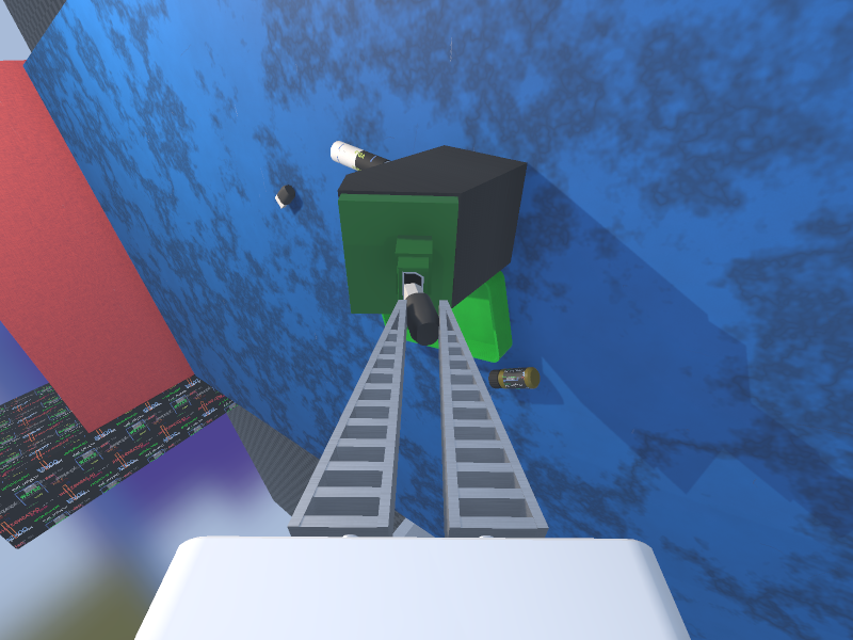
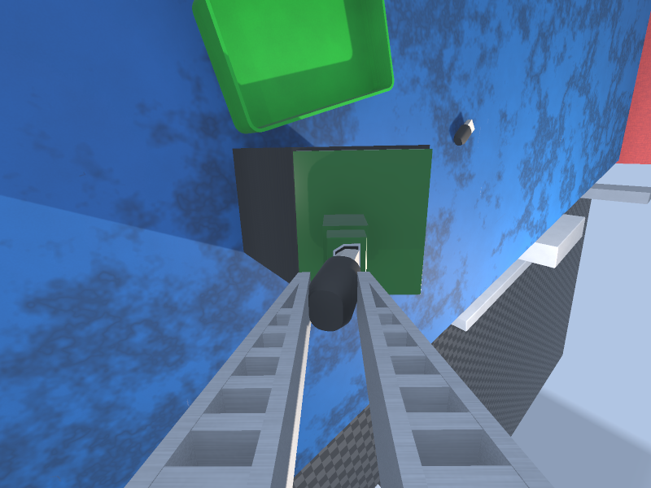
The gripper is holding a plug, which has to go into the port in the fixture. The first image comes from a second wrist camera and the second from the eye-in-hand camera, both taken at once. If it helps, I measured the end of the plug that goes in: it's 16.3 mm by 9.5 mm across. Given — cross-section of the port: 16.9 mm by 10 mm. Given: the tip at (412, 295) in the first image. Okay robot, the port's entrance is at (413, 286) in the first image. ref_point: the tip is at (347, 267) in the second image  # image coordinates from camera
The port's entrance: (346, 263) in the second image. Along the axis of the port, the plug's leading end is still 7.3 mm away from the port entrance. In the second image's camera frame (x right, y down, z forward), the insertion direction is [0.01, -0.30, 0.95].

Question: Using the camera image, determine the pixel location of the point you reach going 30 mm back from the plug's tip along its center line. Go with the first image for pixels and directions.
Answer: (425, 327)
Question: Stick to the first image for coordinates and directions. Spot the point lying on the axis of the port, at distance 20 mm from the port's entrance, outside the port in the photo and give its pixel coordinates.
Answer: (411, 306)
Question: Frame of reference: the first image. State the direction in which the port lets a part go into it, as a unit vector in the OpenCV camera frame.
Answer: [-0.01, -0.59, 0.81]
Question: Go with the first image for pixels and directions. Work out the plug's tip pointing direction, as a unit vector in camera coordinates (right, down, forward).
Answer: [-0.25, -0.57, 0.78]
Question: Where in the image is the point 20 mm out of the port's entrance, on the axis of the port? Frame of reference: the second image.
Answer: (349, 283)
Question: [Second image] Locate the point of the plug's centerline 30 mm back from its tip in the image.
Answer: (329, 302)
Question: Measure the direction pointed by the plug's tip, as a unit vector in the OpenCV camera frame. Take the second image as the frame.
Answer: [0.25, -0.30, 0.92]
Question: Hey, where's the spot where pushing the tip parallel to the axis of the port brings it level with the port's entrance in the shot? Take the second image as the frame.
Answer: (347, 260)
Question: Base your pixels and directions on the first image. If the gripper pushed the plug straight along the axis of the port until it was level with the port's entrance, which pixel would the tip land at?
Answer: (412, 288)
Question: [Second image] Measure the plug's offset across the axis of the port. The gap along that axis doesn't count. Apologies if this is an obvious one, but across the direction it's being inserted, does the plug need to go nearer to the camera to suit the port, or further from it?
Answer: further
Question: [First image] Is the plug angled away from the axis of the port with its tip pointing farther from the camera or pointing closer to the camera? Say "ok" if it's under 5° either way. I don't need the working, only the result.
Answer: ok
